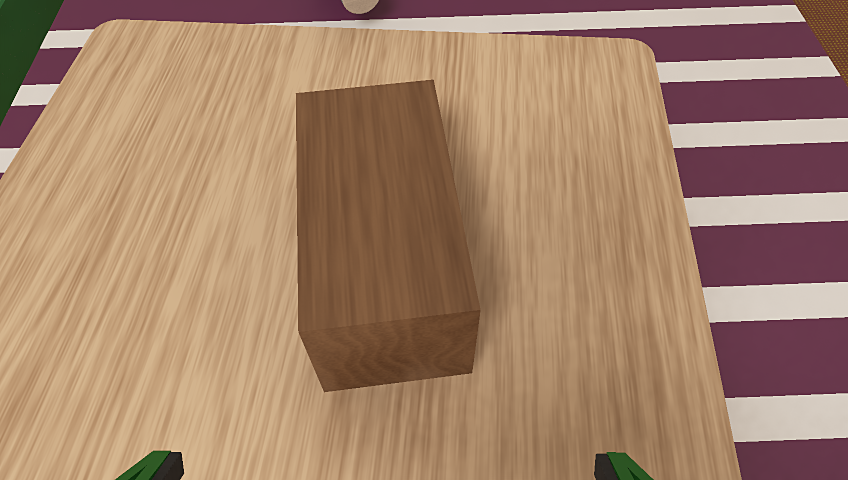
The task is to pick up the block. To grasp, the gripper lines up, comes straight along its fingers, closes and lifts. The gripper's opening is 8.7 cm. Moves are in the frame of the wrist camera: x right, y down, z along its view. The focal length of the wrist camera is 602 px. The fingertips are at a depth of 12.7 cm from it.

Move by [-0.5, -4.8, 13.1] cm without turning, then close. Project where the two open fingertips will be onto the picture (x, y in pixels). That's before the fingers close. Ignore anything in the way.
[293, 238] and [495, 237]

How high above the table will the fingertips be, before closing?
3.3 cm

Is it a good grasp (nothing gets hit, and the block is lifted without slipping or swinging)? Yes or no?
Yes

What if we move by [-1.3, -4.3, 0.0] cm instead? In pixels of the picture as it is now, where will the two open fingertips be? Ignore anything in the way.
[125, 259] and [534, 258]

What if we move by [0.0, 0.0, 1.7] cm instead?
[211, 436] and [574, 437]

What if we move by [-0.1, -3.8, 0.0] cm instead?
[179, 283] and [590, 282]

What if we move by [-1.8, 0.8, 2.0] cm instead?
[141, 463] and [496, 465]
